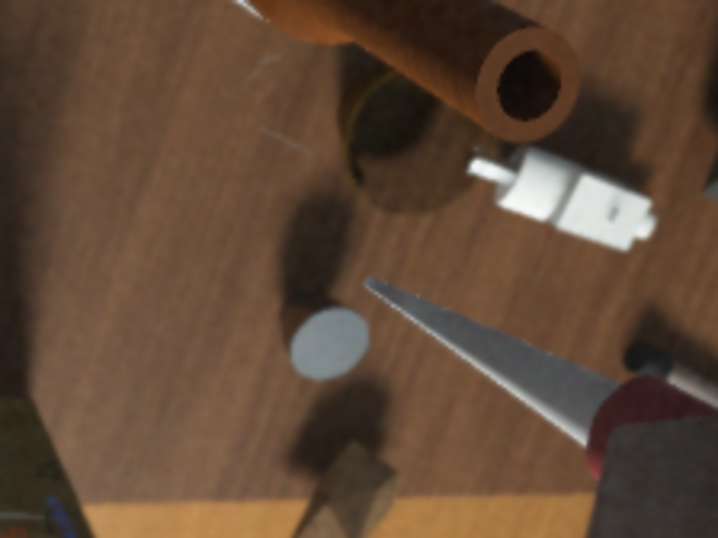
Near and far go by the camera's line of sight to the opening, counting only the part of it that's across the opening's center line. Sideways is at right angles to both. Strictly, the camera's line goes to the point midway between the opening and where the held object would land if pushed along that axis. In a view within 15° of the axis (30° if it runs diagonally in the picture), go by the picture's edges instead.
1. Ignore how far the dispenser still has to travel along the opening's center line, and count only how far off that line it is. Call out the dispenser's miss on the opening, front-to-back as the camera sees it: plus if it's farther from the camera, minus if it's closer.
-5 mm
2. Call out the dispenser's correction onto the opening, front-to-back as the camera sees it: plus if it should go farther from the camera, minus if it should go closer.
+5 mm
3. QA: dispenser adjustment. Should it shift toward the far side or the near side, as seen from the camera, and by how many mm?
Far side, 5 mm
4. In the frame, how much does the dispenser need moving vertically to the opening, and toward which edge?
32 mm, toward the top edge
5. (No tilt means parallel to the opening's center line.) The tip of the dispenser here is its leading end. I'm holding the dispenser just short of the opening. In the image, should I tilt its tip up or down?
Up
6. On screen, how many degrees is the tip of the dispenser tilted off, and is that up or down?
9°, down
